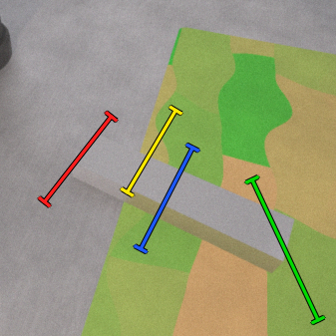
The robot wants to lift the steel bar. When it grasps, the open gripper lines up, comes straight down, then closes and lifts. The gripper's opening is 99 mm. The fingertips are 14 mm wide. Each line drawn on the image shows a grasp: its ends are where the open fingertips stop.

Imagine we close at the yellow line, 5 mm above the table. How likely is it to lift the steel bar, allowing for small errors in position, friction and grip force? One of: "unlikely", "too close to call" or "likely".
unlikely
